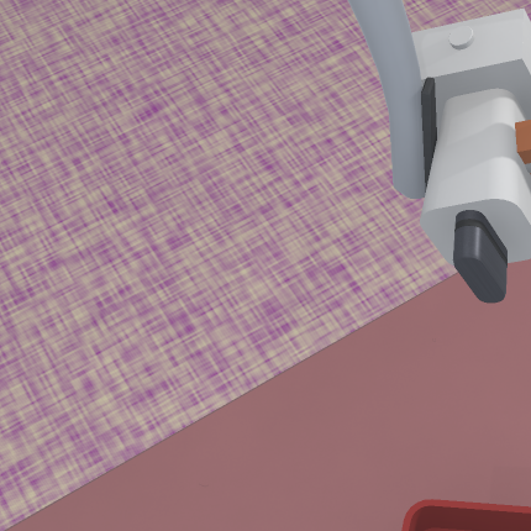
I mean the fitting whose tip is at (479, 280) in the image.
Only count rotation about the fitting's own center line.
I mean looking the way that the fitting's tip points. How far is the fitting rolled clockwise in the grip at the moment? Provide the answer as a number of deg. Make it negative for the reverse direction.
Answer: 17.1

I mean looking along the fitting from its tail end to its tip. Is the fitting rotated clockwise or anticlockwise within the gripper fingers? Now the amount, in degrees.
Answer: clockwise, 17.1 degrees

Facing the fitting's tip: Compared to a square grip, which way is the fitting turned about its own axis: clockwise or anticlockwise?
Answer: anticlockwise

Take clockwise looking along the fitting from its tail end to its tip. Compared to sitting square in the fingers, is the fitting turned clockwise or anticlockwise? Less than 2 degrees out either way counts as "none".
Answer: clockwise
